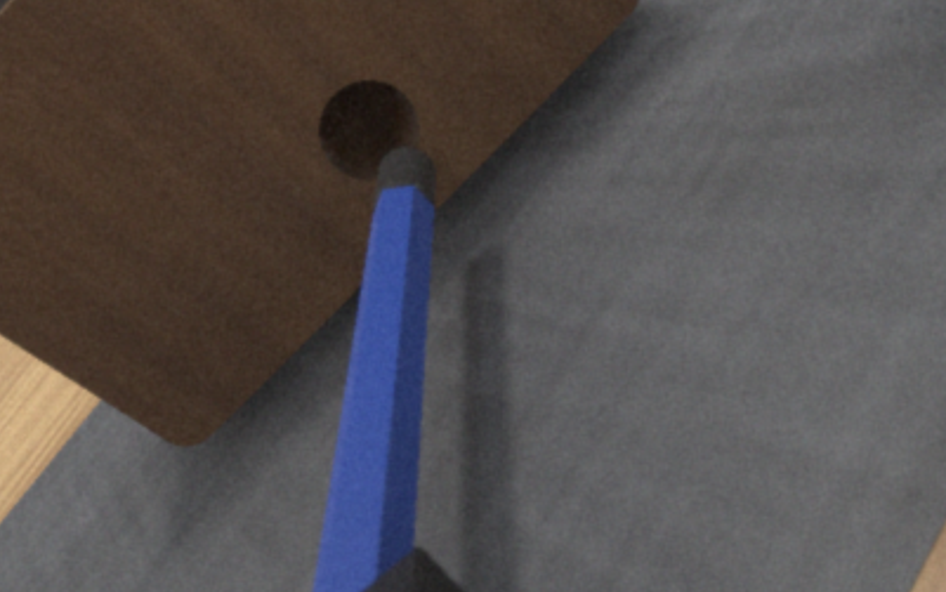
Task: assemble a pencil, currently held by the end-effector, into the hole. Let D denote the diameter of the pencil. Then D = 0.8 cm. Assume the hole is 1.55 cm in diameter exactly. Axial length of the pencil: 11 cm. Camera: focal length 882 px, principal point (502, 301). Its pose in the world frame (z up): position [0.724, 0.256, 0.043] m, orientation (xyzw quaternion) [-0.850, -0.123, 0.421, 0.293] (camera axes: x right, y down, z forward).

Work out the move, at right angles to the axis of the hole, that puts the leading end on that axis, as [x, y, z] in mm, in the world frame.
[-0.3, -0.5, 3.8]
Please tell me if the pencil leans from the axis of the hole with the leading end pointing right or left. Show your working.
Leading end at (408, 169)
50 mm back along its center line: (380, 425)
If it were straight, that would be at (514, 310)
The difference has a component of 131.8 px left
At about 10.59 px/mm, that's 131.8 / 10.59 = 12.4 mm
Its tail end leans asin(12.4 / 50) = 14° that way, so its leading end points right
Answer: Right
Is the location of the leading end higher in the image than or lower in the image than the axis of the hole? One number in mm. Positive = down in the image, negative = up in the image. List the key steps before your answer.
Leading end at (408, 169), hole at (370, 131)
Gap along the axis ≈ 14.5 mm
Pushed straight in, it lands at (390, 146)
Its miss has a component of 16.0 px down in the image
Scale that way ≈ 6.45 px/mm
Offset = 16.0 / 6.45 = 2.5 mm
Answer: 2.5
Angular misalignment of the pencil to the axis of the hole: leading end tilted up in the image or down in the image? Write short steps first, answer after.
Leading end at (408, 169)
50 mm back along its center line: (380, 425)
If it were straight, that would be at (514, 310)
The difference has a component of 112.4 px down in the image
At about 9.52 px/mm, that's 112.4 / 9.52 = 11.8 mm
Its tail end leans asin(11.8 / 50) = 14° that way, so its leading end points up in the image
Answer: Up
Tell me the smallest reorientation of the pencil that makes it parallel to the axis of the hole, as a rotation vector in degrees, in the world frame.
[0, 0, 20]
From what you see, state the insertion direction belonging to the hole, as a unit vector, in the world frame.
[-0.85, 0.52, 0.00]
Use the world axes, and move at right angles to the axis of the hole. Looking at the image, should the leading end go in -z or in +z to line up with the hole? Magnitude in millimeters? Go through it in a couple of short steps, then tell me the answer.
Move right ≈ -3.0 mm, along [0.39, 0.63, -0.67]
Move down in the image ≈ -2.5 mm, along [-0.35, -0.57, -0.74]
z: -3.0 × -0.67 + -2.5 × -0.74 = 3.9 mm
Answer: +z, 3.9 mm
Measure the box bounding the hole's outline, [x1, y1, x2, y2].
[319, 80, 419, 180]
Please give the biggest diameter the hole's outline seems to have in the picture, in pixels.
101 px
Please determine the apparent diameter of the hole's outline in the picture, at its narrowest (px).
100 px
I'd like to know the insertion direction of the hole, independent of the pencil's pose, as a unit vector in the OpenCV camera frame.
[-0.29, -0.39, 0.88]
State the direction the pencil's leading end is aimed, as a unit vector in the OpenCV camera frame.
[-0.03, -0.61, 0.79]
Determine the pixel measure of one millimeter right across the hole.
6.5
